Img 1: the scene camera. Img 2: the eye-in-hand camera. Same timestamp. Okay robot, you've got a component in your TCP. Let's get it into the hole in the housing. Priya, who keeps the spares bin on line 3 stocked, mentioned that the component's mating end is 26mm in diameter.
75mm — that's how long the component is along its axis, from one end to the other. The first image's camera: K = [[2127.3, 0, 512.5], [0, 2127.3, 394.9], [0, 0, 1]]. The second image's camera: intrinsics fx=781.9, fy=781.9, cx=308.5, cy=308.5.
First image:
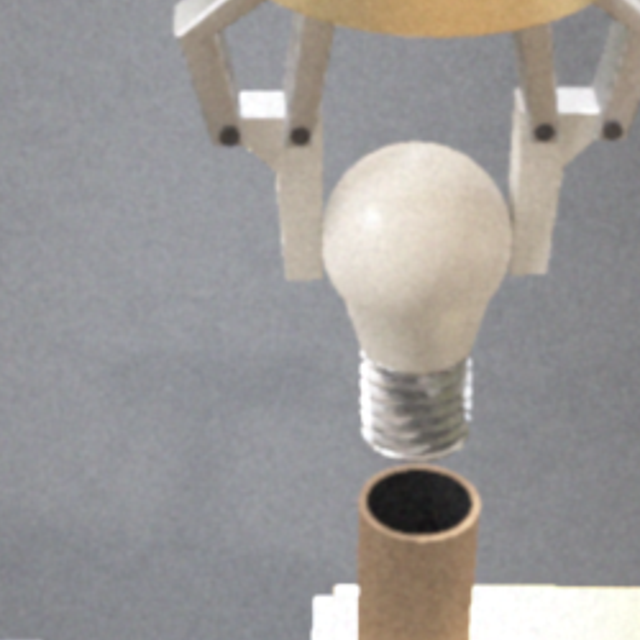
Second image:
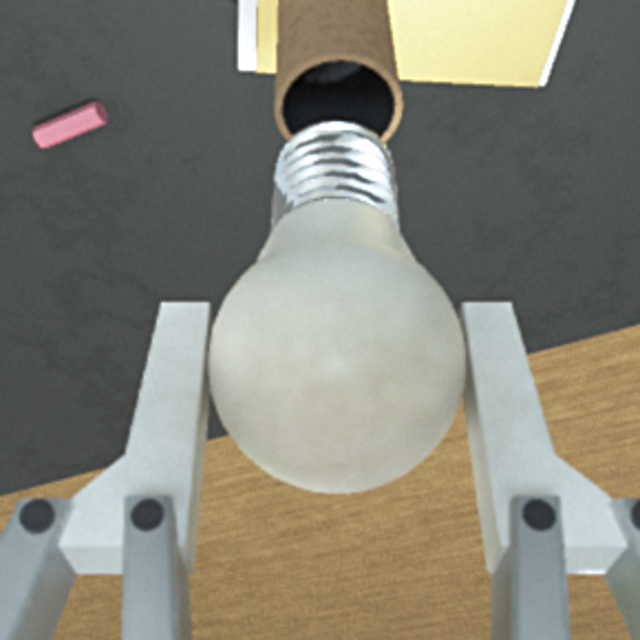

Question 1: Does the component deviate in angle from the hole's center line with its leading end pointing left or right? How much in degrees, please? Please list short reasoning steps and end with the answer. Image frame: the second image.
Leading end at (334, 169)
50 mm back along its center line: (336, 345)
If it were straight, that would be at (343, 356)
The difference has a component of 6.9 px left
At about 5.74 px/mm, that's 6.9 / 5.74 = 1.2 mm
Its rear end leans asin(1.2 / 50) = 1° that way, so its leading end points right
Answer: 1° right
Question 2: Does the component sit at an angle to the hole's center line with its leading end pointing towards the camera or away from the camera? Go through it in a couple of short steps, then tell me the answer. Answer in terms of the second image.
Leading end at (334, 169)
50 mm back along its center line: (336, 345)
If it were straight, that would be at (343, 356)
The difference has a component of 10.8 px towards the camera
At about 3.4 px/mm, that's 10.8 / 3.4 = 3.2 mm
Its rear end leans asin(3.2 / 50) = 4° that way, so its leading end points away from the camera
Answer: Away
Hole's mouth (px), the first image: (419, 501)
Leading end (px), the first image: (416, 434)
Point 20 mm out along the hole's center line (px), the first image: (422, 437)
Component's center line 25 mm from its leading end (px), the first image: (416, 346)
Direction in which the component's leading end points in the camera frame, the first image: [-0.03, 0.84, 0.54]
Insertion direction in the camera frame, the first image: [-0.06, 0.81, 0.59]
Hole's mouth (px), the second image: (338, 110)
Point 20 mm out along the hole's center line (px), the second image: (341, 166)
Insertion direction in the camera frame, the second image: [-0.01, -0.77, 0.64]
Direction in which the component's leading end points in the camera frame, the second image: [0.02, -0.73, 0.68]
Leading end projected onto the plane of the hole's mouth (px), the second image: (332, 110)
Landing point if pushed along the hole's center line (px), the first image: (413, 502)
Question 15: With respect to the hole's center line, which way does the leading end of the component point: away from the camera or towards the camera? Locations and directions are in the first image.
Towards
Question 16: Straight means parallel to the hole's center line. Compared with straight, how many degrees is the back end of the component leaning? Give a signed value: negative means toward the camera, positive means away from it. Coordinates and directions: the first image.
+3°
